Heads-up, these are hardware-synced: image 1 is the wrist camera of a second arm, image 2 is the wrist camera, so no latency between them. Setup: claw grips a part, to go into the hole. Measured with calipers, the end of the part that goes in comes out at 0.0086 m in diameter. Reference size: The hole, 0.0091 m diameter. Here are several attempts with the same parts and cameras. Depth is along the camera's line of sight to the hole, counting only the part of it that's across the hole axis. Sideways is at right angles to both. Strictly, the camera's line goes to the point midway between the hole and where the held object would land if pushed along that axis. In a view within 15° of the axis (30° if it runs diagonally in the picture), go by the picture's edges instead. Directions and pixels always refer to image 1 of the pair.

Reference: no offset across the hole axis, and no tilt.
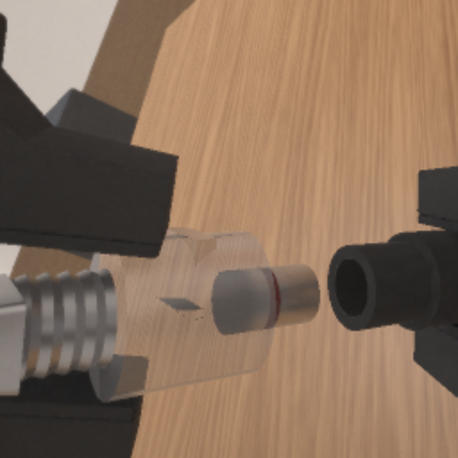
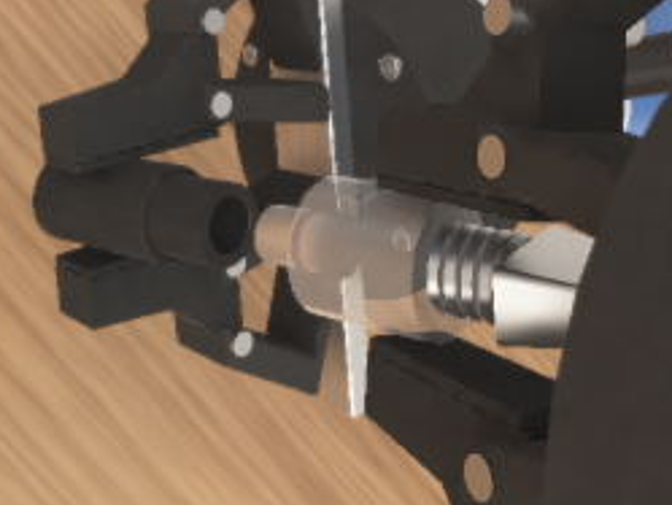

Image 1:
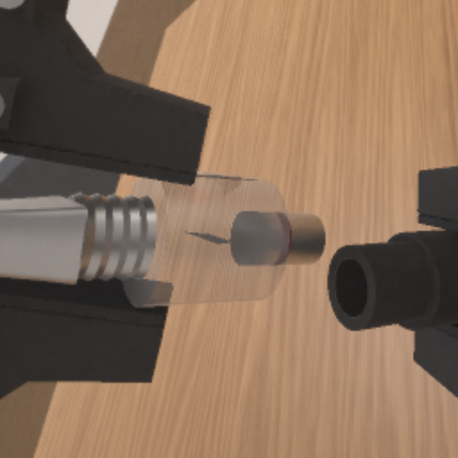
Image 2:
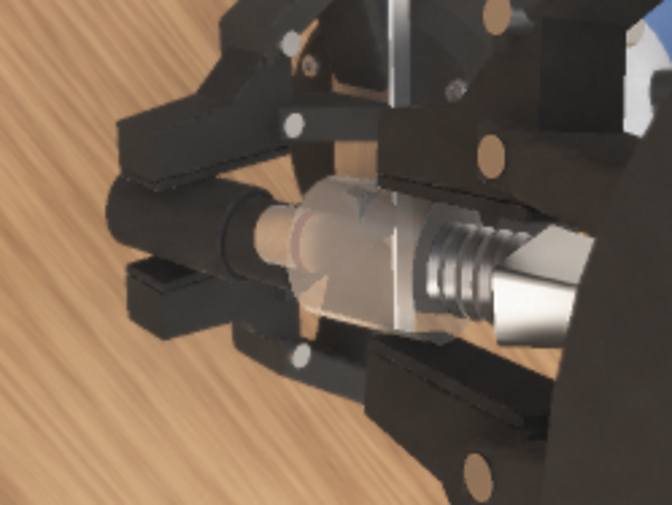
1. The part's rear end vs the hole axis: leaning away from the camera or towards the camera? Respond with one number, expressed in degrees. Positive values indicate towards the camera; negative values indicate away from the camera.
1.5

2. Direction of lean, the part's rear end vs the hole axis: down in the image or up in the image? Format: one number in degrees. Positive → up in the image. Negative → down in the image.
3.3

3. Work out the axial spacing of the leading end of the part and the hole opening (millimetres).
1.4

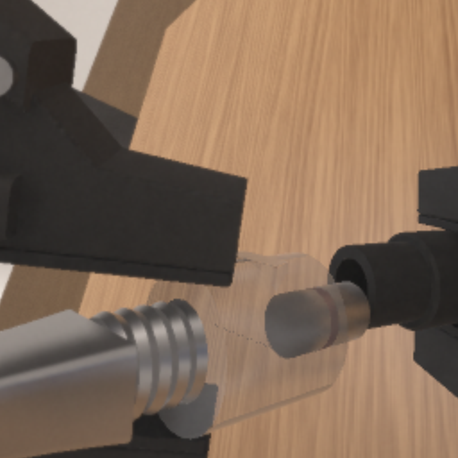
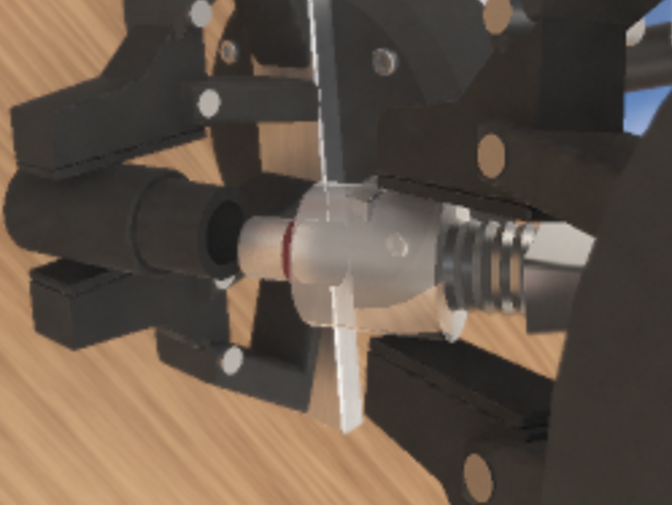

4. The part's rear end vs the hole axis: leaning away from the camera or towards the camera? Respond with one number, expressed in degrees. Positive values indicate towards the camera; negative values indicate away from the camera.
9.9

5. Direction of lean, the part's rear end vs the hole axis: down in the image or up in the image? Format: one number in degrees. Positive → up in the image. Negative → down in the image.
-3.1

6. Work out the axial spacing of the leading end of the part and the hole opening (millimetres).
1.9

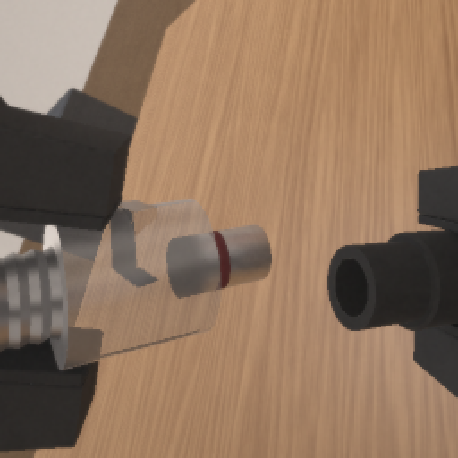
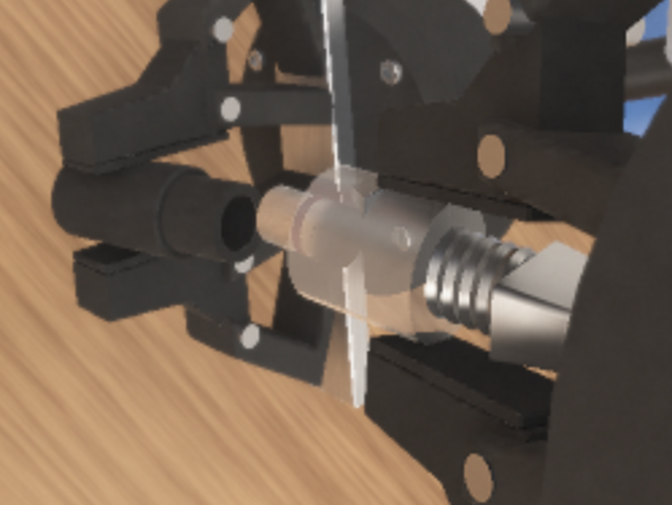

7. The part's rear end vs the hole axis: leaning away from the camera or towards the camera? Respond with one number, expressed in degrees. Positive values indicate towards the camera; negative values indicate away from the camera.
-3.1

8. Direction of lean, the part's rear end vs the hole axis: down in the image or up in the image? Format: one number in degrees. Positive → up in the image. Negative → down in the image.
-6.1

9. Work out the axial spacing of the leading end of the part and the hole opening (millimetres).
13.3
